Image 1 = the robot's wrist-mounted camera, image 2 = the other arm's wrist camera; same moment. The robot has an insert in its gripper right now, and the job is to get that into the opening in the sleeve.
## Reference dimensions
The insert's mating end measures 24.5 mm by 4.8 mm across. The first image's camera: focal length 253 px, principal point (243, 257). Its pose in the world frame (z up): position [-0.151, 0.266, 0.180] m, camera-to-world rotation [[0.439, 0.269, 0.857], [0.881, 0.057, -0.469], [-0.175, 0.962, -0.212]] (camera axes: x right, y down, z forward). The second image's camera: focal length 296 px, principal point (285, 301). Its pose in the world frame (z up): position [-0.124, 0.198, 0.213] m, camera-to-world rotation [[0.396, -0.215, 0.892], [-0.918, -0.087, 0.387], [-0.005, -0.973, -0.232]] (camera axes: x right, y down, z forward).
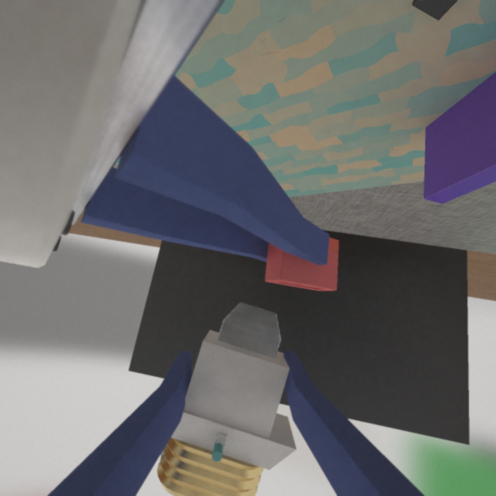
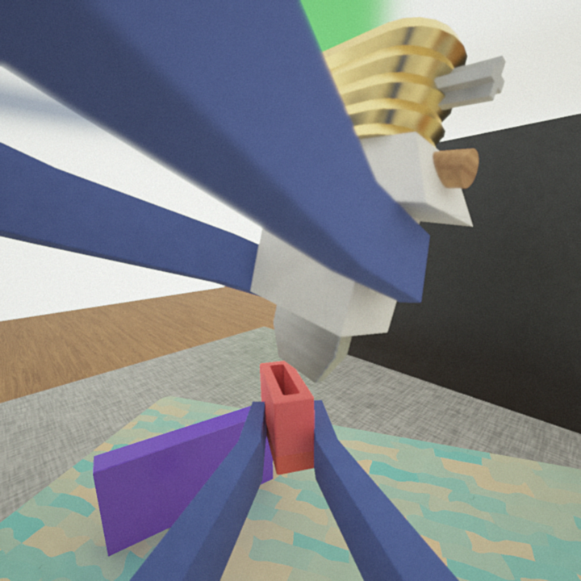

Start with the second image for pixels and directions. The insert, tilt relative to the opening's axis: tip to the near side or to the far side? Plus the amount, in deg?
Far side, 3°
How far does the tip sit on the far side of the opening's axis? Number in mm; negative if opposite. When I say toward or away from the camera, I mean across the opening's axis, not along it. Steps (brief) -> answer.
The second image: tip at (299, 368), opening at (283, 377)
The first image: tip at (258, 307), opening at (301, 286)
Let g be the gap along the axis, d the offset away from the second image's camera, and s the offset to the right in the second image
s ≈ 5.0 mm
In the second image it looks 2.4 mm out along the axis: 0.91 g + 0.41 d - 0.01 s = 2.4
In the first image it looks -16.7 mm across the axis (right is positive): 0.61 d - 0.79 s = -16.7
Solving: g = 12.1 mm, d = -20.9 mm
Answer: -20.9
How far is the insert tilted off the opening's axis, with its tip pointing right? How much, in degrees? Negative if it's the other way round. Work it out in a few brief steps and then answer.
Tip at (299, 368)
50 mm back along its center line: (343, 176)
If it were straight, that would be at (294, 174)
The difference has a component of 48.1 px right
At about 4.16 px/mm, that's 48.1 / 4.16 = 11.6 mm
Its rear end leans asin(11.6 / 50) = 13° that way, so its tip points left
Answer: -13
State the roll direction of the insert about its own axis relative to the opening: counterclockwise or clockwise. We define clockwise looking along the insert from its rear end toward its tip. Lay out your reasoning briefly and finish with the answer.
Across its tip, its midline runs from (282, 356) to (319, 382)
Matched to the opening, that would run from (292, 356) to (307, 382)
So it's rolled about 27° counterclockwise
Answer: Counterclockwise
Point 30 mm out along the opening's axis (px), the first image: (296, 355)
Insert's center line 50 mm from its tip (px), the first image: (222, 427)
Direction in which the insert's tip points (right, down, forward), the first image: [0.29, -0.96, 0.04]
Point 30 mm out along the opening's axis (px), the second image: (280, 292)
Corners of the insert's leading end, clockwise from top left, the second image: (278, 356), (286, 355), (323, 381), (315, 383)
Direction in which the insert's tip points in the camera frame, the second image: [-0.20, 0.96, 0.22]
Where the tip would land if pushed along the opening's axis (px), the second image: (300, 408)
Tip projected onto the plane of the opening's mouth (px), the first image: (261, 279)
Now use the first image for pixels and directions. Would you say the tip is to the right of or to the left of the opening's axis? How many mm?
Left, 17.6 mm
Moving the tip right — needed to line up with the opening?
Yes
